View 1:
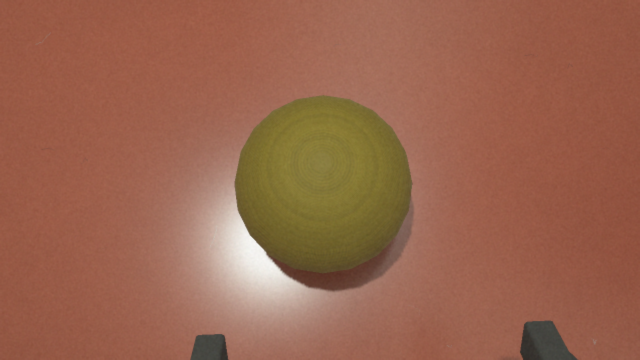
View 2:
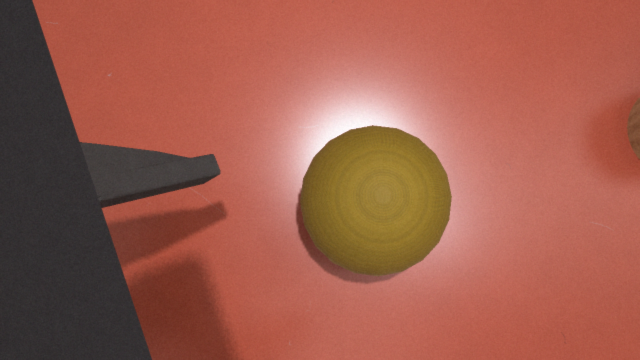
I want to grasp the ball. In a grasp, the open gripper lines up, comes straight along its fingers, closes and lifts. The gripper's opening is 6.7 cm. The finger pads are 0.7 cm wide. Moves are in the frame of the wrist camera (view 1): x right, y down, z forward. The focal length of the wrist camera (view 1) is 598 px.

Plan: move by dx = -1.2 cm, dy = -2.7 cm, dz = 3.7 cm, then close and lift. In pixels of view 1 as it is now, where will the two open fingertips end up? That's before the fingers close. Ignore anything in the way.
[205, 220] and [436, 211]

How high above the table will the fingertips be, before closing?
3.8 cm

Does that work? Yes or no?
No
